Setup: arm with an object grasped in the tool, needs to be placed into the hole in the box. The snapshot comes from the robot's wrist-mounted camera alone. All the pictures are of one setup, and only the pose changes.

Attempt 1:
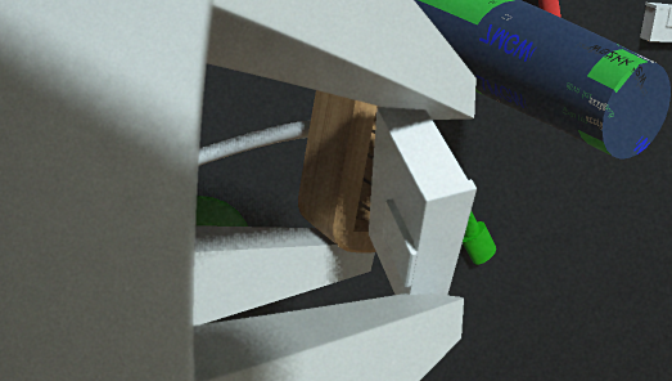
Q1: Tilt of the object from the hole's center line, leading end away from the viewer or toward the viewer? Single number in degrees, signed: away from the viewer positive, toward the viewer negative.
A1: -12
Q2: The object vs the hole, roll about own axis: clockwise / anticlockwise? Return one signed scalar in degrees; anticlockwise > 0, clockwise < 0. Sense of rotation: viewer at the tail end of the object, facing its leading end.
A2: 23
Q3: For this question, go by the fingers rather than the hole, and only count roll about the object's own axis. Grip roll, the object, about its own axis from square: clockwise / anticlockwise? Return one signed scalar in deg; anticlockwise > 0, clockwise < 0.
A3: 24
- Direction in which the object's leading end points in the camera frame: [-0.37, -0.77, 0.52]

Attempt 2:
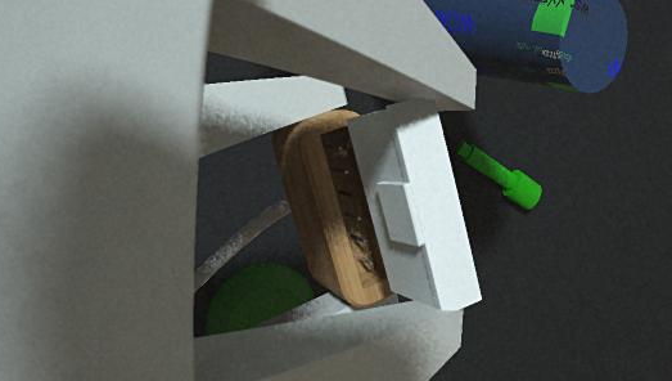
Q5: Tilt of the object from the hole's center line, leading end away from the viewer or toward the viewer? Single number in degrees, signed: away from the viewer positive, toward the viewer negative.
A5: 6
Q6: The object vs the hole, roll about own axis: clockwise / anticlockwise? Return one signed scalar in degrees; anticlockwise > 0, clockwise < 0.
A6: -3
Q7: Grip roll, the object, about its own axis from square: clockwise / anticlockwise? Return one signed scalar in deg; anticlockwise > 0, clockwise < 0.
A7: 20
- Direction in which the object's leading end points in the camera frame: [-0.43, -0.09, 0.90]

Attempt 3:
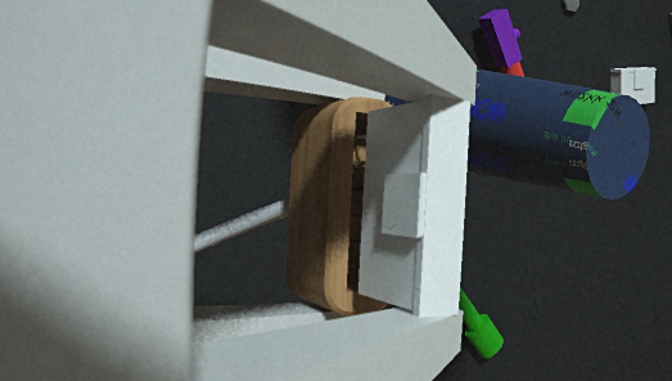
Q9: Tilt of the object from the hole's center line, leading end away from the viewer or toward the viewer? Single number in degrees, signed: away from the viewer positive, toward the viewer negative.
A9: 0
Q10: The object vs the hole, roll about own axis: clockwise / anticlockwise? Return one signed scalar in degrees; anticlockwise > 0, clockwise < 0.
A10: 0
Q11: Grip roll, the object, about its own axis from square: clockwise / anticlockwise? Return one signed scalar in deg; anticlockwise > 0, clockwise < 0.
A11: 0
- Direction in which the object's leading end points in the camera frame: [-0.54, -0.07, 0.84]

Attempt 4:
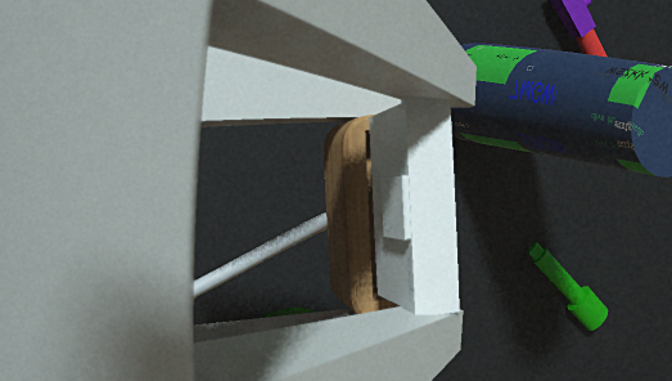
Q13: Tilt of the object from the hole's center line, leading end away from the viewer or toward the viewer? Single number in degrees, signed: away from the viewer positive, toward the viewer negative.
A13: 0
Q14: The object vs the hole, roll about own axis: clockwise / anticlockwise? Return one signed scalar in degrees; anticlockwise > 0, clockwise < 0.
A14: 0
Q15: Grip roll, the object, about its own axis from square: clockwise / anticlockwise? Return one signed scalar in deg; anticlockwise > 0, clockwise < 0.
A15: 6
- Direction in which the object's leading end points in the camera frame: [-0.34, -0.06, 0.94]

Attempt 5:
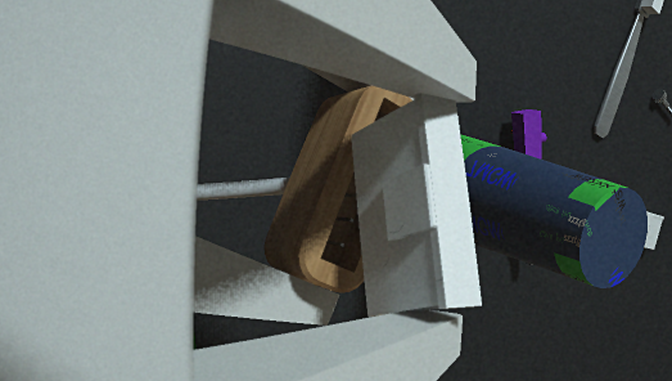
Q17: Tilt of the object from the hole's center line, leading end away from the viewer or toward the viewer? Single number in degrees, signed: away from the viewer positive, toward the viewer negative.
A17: -7
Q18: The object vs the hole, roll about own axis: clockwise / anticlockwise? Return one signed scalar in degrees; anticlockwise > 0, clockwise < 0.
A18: 20
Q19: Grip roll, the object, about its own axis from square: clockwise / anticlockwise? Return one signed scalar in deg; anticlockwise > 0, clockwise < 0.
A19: -1
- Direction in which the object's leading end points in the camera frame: [-0.63, 0.19, 0.75]

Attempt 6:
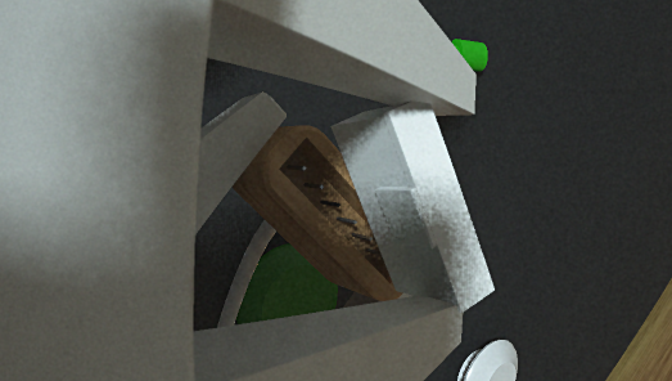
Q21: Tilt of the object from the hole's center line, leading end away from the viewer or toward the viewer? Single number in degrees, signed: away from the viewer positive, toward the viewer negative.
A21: 4
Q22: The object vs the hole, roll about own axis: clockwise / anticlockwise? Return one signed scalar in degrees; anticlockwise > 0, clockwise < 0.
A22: -23
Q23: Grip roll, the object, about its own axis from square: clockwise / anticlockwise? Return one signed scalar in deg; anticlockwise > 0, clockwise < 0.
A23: 28
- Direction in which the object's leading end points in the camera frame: [-0.54, -0.07, 0.84]

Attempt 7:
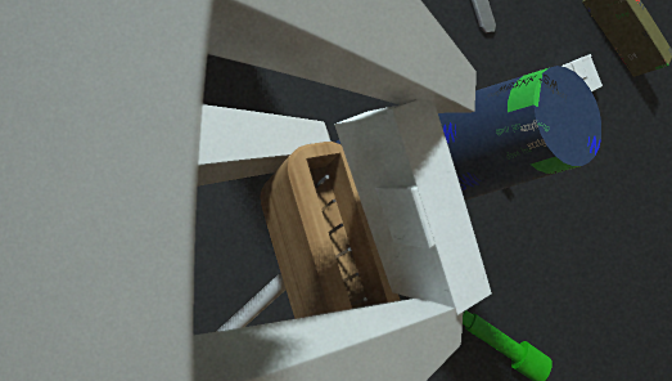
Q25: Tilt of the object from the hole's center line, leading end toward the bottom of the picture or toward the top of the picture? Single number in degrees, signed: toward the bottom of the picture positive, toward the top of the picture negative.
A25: -18
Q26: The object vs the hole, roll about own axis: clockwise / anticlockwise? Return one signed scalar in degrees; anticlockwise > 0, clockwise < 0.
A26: 12
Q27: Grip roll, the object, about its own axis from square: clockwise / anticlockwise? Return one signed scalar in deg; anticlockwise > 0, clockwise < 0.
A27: 25
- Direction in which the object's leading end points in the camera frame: [-0.54, -0.07, 0.84]

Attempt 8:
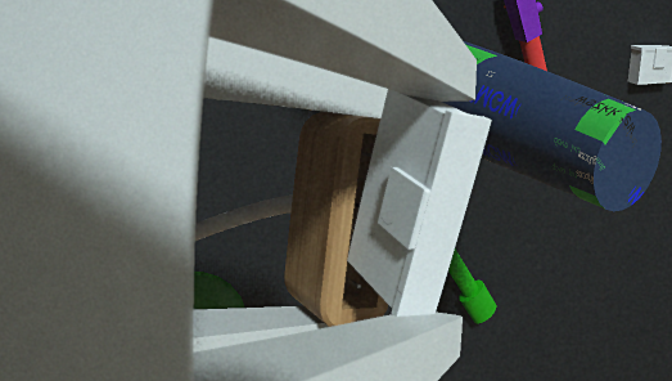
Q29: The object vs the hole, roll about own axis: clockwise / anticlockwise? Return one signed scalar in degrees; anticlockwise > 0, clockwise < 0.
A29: 0
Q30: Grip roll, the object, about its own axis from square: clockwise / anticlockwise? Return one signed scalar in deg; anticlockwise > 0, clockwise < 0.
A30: 0
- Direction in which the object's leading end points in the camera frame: [-0.48, -0.41, 0.77]
